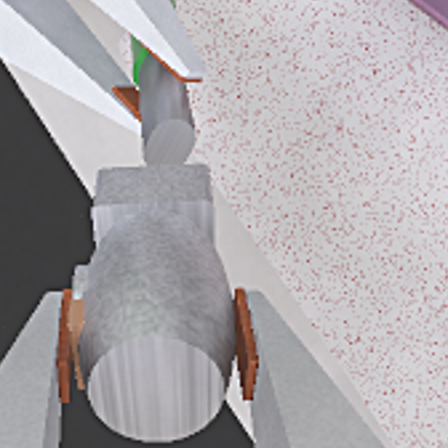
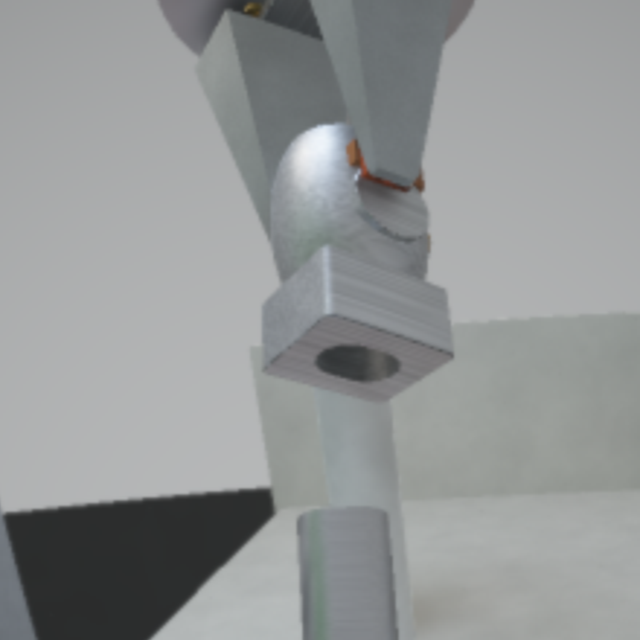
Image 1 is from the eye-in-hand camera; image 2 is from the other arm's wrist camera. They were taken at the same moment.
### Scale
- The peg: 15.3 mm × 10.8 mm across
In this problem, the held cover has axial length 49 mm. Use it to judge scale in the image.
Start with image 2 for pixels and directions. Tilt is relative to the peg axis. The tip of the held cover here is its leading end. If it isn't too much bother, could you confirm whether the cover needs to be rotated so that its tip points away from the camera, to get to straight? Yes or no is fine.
No
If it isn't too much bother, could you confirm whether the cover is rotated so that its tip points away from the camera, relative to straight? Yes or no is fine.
Yes
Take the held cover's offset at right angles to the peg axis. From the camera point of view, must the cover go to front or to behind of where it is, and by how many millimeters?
To behind, 2.2 mm
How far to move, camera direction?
2.2 mm away from the camera.
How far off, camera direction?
2.2 mm too close to the camera.
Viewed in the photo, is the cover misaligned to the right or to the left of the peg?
Right
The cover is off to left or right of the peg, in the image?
Right
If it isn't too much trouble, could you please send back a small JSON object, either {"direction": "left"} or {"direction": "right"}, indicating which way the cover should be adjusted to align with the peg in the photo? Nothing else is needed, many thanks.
{"direction": "left"}
